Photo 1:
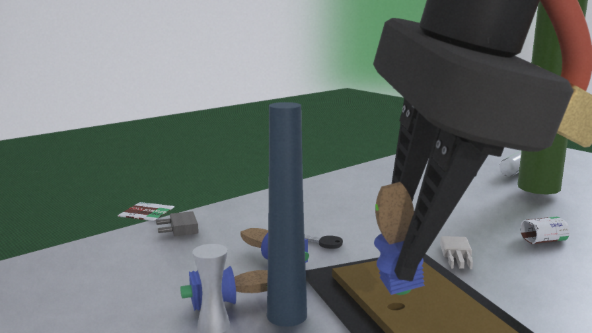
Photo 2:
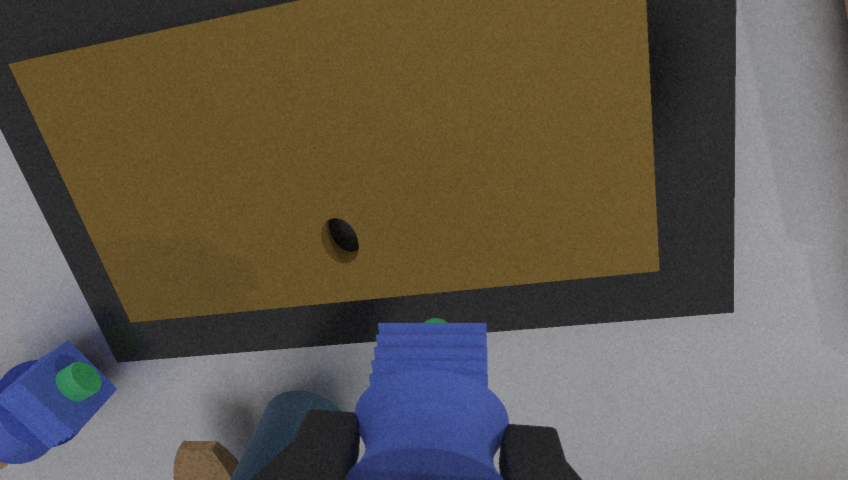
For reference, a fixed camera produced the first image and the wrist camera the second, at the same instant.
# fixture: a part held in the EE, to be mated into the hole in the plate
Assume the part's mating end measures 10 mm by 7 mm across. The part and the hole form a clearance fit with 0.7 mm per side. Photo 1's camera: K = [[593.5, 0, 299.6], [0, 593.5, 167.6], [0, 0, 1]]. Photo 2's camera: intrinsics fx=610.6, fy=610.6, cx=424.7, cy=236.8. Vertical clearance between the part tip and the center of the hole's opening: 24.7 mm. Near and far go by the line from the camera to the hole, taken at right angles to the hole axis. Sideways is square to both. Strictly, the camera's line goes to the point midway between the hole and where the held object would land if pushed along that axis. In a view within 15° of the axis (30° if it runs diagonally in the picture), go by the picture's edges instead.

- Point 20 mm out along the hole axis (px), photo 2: (311, 287)
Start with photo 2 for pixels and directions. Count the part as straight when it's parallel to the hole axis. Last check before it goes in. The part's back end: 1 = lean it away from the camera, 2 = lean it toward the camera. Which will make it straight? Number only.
2
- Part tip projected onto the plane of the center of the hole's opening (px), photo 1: (400, 329)
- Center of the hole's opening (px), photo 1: (396, 306)
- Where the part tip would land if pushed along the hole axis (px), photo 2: (451, 271)
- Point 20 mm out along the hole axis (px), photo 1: (397, 277)
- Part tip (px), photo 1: (402, 290)
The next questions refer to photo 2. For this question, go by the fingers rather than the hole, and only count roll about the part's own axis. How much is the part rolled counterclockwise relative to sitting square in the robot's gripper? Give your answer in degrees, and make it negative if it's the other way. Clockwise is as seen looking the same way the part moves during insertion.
6
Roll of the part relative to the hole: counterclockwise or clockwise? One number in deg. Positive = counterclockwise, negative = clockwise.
-9
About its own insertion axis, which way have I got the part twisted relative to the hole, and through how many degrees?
Clockwise, through 9 degrees.
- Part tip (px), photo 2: (436, 336)
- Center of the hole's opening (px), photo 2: (339, 241)
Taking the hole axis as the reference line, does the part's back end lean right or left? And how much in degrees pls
Right, 8°
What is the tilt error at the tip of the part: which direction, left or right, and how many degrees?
Left, 8°
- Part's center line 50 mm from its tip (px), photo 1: (394, 212)
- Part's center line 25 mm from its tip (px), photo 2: (429, 454)
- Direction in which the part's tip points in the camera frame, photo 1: [0.15, 0.91, 0.39]
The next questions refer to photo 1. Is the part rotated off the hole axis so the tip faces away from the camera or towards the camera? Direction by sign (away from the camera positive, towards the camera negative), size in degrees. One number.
8
